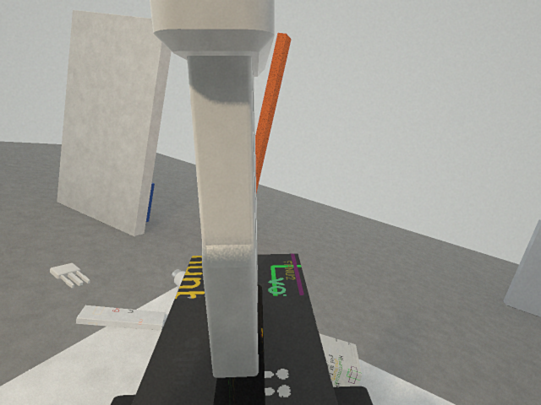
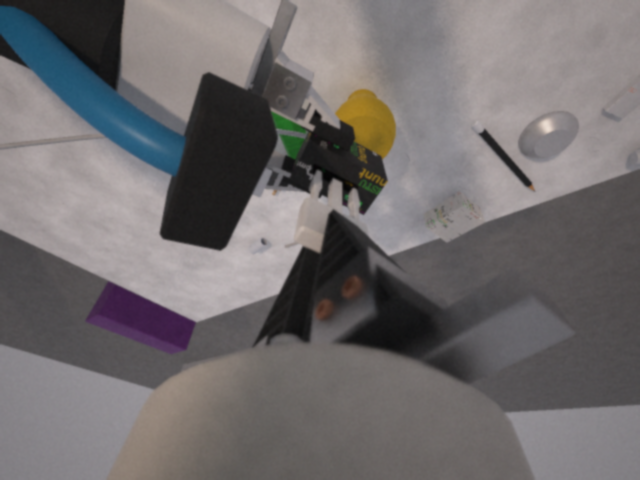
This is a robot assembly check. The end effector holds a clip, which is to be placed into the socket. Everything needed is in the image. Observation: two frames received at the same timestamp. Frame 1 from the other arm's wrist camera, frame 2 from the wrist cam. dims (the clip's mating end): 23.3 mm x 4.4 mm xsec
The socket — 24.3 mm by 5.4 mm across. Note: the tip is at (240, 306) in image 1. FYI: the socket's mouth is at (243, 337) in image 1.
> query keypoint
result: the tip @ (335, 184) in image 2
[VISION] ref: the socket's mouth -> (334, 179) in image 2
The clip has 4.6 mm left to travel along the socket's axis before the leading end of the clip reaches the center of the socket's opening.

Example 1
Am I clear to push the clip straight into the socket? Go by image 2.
Yes. It's lined up and straight, so guide it straight in.
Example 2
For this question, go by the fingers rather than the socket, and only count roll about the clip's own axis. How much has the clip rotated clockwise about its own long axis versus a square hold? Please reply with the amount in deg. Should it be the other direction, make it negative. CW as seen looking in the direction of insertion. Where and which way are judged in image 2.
-11
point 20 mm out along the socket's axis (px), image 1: (237, 194)
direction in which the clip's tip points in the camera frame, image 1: [0.00, 0.95, 0.31]
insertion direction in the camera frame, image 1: [0.00, 0.95, 0.31]
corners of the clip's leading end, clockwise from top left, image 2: (317, 169), (357, 190), (352, 197), (312, 177)
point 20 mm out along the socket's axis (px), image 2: (333, 200)
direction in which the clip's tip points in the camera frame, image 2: [0.05, -0.59, 0.81]
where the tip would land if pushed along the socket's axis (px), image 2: (335, 179)
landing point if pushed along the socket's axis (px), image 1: (241, 335)
